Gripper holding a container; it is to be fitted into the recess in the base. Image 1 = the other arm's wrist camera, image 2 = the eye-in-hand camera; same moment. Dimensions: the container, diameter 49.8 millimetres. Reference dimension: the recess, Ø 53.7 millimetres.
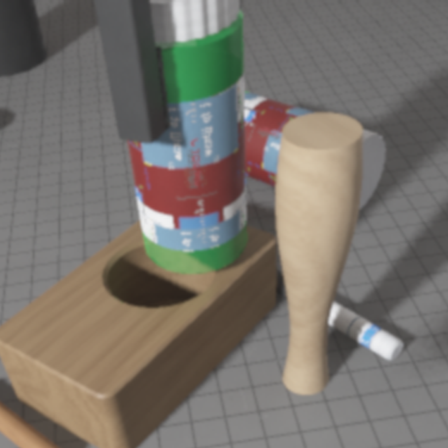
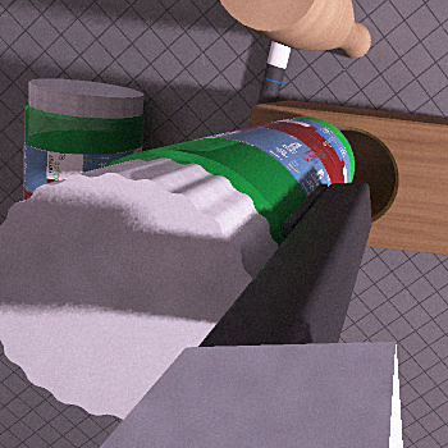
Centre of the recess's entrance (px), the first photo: [160, 269]
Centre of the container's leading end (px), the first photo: [196, 244]
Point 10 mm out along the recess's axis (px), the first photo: [157, 252]
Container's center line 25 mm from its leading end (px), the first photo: [192, 199]
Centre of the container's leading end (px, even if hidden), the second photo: [307, 163]
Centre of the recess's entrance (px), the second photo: [346, 178]
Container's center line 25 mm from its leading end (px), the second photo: [291, 175]
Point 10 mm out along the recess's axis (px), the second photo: [342, 184]
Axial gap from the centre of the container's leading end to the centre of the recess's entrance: 5.6 mm
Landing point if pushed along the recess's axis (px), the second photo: [310, 161]
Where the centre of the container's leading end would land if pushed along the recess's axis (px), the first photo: [197, 253]
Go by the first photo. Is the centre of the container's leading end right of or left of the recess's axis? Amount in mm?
19.0 mm right
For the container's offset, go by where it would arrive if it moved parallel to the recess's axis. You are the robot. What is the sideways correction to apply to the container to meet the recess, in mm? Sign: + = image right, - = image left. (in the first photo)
-19.0 mm
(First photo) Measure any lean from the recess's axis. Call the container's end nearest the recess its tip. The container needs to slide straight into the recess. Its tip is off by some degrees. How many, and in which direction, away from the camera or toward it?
2 degrees, away from the camera.
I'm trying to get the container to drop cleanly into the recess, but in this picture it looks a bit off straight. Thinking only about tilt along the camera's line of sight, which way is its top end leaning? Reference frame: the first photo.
Toward the camera
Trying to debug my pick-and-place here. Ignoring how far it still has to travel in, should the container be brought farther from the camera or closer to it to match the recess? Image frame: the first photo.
Closer
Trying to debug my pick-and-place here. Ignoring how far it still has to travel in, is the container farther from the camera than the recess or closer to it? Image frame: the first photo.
Farther
